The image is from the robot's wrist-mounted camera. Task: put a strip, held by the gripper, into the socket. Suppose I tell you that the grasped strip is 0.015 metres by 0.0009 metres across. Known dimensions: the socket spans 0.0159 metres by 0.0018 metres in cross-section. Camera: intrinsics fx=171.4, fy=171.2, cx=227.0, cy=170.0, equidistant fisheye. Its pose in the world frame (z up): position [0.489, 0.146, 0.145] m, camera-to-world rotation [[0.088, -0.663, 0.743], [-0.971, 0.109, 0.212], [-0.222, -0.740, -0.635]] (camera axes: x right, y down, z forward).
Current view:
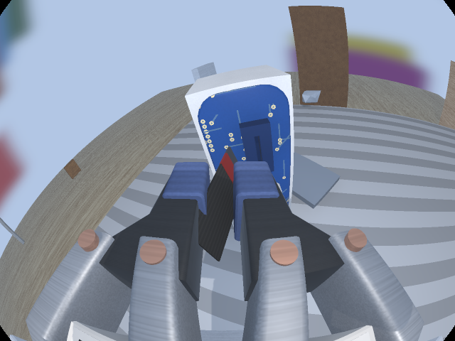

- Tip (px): [237, 162]
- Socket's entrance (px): [259, 151]
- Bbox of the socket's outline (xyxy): [254, 136, 262, 165]
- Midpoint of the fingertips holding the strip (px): [221, 187]
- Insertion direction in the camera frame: [-0.03, -0.64, 0.76]
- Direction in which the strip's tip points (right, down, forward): [0.27, -0.63, 0.73]
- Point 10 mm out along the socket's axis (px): [263, 165]
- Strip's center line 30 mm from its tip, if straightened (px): [246, 235]
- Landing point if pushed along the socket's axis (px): [235, 146]
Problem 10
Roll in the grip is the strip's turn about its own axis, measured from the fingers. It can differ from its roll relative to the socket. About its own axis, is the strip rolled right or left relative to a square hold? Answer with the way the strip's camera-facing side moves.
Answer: Left
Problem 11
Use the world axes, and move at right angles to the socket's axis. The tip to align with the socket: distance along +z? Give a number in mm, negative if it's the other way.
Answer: -5.3
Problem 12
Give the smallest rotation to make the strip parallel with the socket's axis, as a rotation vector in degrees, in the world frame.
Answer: [0, -3, 17]
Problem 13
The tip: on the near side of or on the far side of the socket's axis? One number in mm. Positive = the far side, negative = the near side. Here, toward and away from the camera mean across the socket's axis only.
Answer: -5.7
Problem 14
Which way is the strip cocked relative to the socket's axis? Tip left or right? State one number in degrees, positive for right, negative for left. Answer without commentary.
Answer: 17
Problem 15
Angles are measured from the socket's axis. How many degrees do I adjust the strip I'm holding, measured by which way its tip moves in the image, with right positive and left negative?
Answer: -17°
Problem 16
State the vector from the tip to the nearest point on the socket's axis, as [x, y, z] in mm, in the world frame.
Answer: [1.2, -9.8, -5.3]
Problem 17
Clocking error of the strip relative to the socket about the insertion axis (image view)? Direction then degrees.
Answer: CCW 14 deg
